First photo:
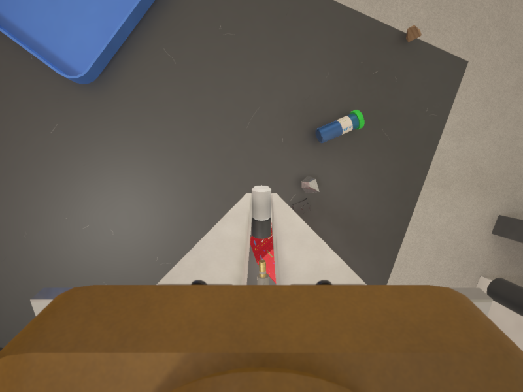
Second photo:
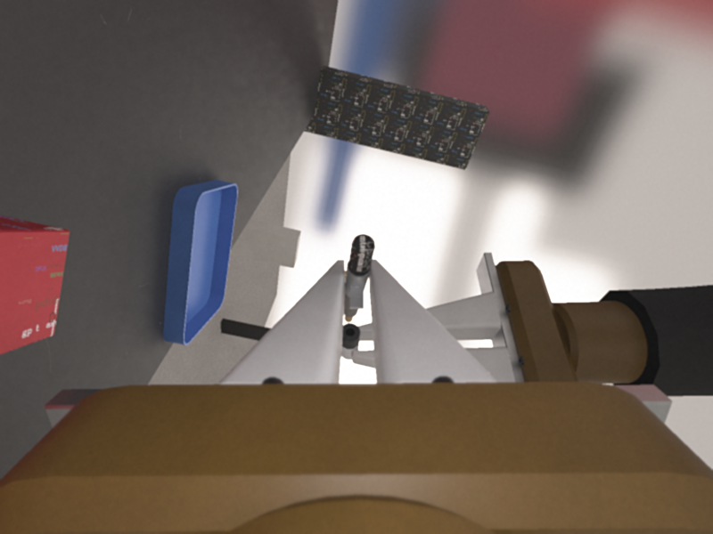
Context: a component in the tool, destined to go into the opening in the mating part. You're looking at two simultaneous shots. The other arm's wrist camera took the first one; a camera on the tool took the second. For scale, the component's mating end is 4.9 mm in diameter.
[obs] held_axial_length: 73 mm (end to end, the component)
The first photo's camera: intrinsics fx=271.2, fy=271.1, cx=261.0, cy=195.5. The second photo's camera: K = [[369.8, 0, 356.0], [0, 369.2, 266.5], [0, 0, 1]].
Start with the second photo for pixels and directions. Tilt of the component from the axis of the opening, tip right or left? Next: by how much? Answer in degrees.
4° left

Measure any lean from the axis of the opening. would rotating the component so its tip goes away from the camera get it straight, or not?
no

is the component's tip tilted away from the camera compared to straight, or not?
yes

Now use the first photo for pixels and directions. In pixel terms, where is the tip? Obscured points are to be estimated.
[262, 261]

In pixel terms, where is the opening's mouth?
[261, 235]

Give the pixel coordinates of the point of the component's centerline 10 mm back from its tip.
[262, 274]

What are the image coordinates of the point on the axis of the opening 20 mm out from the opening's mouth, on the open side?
[261, 261]

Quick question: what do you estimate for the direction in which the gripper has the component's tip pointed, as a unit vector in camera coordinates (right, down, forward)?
[-0.04, -0.98, -0.22]

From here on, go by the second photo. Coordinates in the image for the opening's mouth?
[350, 332]

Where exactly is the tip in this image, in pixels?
[348, 318]

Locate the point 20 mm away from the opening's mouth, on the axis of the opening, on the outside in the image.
[350, 317]

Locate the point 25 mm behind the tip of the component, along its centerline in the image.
[352, 298]

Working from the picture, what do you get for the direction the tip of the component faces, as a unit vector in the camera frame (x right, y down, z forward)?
[-0.10, 0.52, 0.85]

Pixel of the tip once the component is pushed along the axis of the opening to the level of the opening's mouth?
[347, 333]

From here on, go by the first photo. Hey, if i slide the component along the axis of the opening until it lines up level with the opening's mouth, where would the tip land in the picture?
[262, 234]

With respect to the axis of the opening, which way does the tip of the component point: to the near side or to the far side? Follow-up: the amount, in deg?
4° to the far side

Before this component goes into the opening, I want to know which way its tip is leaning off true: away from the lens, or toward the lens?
Away from the lens
